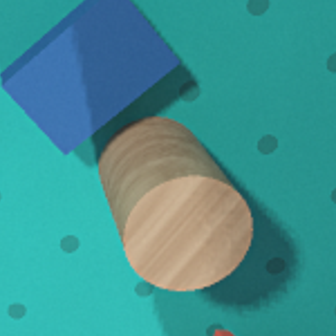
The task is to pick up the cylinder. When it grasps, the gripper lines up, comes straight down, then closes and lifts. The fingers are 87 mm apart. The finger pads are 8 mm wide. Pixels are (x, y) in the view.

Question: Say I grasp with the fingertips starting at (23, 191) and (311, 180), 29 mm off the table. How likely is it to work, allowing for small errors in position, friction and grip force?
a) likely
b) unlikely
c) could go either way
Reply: a
